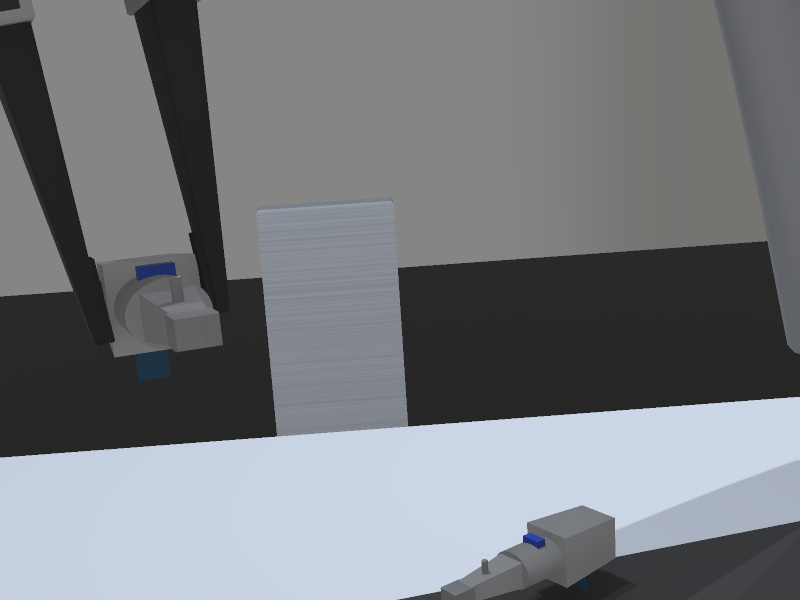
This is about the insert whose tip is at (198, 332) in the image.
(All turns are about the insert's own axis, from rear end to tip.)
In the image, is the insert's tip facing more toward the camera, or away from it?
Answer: toward

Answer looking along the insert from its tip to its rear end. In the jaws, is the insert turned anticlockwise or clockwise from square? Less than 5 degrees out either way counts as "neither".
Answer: clockwise

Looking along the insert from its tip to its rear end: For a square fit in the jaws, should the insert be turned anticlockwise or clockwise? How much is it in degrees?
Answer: anticlockwise, 7 degrees

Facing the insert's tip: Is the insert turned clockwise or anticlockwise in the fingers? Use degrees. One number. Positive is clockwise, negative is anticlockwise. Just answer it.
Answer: 7
